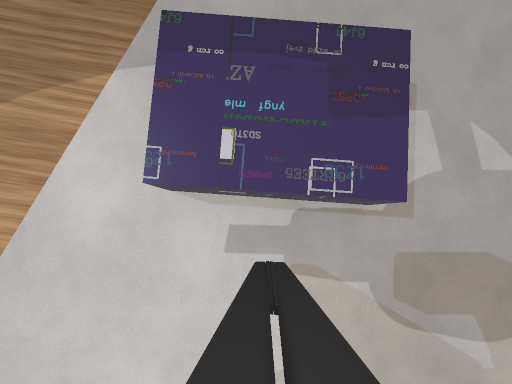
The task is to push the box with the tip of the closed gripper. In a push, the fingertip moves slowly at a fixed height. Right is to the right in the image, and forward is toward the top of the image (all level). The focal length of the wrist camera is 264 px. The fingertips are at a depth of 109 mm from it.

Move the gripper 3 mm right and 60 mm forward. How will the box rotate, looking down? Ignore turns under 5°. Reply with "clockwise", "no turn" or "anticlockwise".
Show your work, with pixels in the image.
The push goes from (269, 265) to (276, 124).
In the image, it goes mostly up.
The center of mass is at (277, 119). Projected to the push's height, it's at (279, 110).
The push's line passes through the center of mass.
Pushing up, through the center of mass, slides it with almost no turn.
Answer: no turn
